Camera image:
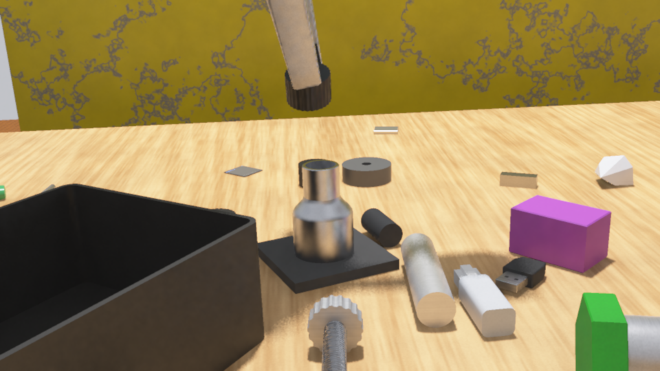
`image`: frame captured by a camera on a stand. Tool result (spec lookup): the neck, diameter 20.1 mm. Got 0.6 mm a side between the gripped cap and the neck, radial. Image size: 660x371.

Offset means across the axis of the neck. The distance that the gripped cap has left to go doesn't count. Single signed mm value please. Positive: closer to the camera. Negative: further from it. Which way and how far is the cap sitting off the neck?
-19.5
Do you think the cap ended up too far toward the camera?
No
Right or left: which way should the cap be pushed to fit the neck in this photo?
It should be pushed to the right.
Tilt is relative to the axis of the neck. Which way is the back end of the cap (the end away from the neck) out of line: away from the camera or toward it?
Toward it
